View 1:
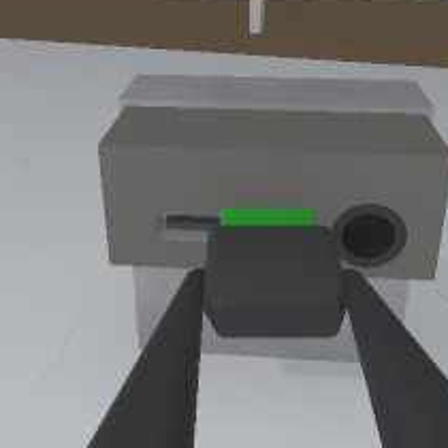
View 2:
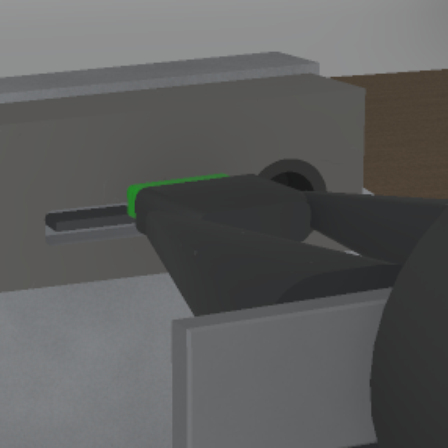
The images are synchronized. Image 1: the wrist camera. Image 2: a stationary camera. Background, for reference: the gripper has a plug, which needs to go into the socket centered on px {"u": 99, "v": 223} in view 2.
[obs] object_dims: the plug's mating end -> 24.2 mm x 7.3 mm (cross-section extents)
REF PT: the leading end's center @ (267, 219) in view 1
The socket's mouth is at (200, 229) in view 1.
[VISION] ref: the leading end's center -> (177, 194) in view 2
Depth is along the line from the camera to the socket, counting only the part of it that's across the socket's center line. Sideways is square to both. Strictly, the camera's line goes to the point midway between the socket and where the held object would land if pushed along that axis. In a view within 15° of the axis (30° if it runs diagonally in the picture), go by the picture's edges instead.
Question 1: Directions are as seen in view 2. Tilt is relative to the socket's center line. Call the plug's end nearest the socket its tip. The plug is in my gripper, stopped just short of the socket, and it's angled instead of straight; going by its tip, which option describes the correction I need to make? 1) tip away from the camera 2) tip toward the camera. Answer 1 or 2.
1
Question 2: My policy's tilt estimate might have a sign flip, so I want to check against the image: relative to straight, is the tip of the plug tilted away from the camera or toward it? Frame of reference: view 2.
The tip is tilted toward the camera.
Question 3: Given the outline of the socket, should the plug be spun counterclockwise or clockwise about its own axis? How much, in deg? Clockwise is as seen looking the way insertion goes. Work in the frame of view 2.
0°
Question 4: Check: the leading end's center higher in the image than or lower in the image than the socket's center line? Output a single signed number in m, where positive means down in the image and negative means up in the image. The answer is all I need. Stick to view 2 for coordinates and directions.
-0.014
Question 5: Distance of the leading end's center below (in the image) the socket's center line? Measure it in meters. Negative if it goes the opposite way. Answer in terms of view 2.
-0.014
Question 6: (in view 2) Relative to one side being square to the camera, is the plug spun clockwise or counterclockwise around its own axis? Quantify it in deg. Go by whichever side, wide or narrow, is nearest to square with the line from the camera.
counterclockwise, 27°
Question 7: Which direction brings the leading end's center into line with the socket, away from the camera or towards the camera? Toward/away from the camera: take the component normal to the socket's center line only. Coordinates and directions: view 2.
towards
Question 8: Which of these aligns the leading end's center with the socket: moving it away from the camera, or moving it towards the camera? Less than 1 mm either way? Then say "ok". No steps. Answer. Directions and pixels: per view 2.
towards
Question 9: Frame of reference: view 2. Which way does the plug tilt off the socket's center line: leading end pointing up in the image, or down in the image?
down
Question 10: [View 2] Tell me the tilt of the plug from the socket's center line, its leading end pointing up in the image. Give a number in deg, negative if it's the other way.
-2
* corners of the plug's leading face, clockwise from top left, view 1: (220, 207), (314, 207), (313, 230), (221, 230)
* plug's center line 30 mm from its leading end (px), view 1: (275, 299)
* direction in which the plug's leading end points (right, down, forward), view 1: [0.00, -0.37, 0.93]
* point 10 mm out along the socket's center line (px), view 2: (114, 232)
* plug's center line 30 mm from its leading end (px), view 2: (240, 221)
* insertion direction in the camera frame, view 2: [-0.21, -0.30, 0.93]
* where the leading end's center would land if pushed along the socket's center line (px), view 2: (175, 193)
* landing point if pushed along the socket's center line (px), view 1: (267, 216)
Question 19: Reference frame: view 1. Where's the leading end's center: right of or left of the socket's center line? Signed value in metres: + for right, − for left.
0.017
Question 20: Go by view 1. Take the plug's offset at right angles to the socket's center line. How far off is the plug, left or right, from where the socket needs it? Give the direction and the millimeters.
17 mm right
